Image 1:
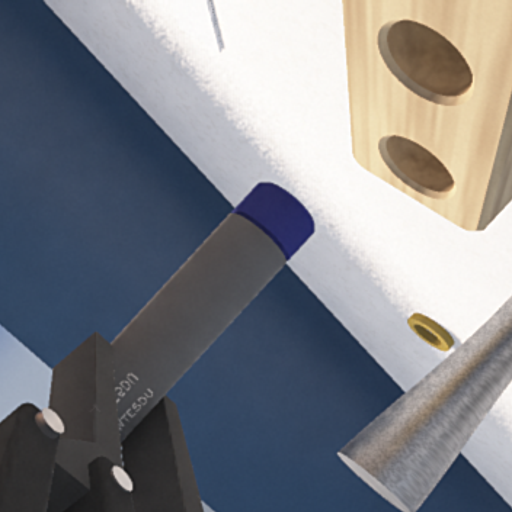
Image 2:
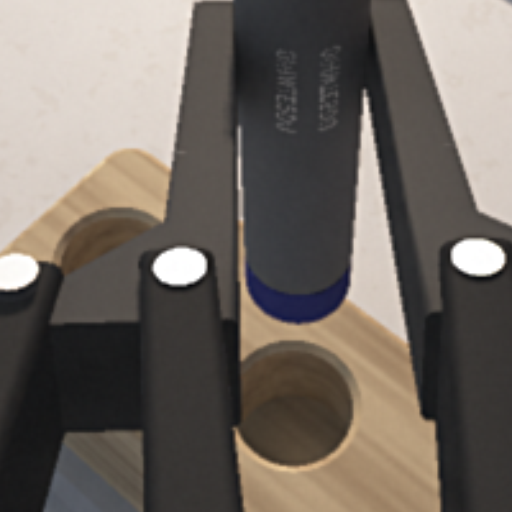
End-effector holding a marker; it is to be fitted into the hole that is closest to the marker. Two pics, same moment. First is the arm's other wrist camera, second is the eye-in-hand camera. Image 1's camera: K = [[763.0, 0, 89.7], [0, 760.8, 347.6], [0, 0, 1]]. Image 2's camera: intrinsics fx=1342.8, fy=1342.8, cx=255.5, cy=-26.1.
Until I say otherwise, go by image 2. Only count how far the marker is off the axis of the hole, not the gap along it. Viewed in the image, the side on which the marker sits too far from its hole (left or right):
Right
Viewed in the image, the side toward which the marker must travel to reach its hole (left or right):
Left
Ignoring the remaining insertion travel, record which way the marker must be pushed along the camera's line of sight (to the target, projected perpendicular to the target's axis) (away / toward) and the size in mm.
Toward, 0.9 mm
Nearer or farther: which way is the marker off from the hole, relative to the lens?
Farther
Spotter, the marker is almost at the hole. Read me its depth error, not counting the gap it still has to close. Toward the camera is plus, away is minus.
-0.9 mm
